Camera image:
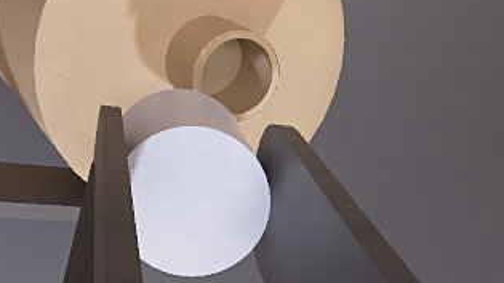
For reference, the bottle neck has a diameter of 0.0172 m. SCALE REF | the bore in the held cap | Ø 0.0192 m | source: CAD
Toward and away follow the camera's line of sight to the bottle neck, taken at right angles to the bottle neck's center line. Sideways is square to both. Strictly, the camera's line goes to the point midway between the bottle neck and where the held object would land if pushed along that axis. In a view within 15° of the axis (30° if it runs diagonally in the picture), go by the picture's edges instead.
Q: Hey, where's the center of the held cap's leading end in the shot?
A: [177, 154]
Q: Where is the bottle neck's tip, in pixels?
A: [237, 76]
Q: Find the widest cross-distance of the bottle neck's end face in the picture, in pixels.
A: 96
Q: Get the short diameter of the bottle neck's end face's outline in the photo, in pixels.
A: 83
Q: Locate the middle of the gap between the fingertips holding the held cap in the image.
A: [182, 163]
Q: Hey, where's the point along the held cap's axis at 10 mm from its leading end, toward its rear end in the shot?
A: [183, 177]
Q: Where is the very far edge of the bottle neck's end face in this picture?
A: [270, 101]
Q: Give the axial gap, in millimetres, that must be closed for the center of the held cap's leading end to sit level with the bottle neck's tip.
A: 6.4 mm
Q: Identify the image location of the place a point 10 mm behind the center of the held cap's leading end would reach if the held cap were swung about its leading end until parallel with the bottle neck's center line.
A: [203, 177]
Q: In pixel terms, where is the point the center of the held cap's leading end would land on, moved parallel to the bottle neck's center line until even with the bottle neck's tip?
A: [162, 141]
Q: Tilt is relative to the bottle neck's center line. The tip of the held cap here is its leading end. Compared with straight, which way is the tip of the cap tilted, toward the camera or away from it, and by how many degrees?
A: Away from the camera, 15.4°
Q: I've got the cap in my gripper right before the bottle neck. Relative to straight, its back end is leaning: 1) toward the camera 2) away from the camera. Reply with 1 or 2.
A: 1
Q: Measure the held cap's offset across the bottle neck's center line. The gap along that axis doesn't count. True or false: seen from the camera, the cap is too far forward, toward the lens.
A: True
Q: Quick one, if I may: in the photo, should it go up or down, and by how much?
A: Up, 17.0 mm
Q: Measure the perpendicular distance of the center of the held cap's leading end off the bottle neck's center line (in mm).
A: 17.7
